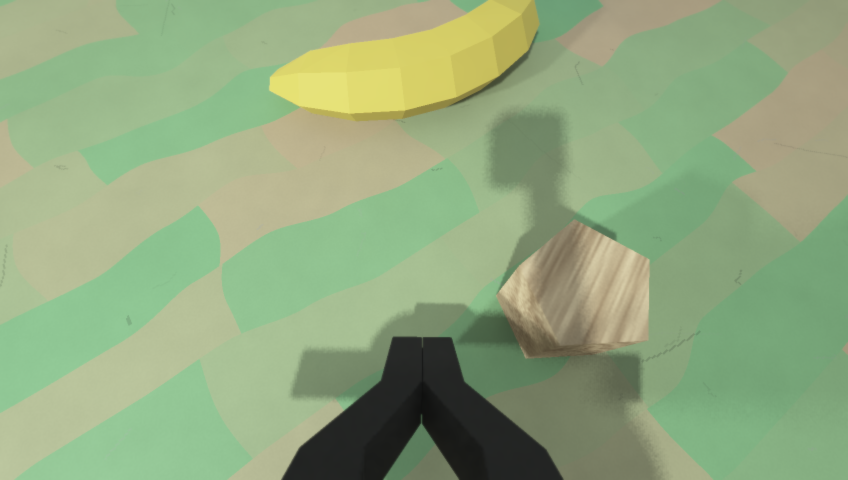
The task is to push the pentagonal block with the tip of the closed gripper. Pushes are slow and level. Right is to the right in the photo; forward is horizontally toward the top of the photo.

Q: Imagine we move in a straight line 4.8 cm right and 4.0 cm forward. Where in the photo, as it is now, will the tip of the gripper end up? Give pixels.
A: (550, 246)

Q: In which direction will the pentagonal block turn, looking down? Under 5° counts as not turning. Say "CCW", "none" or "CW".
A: CW
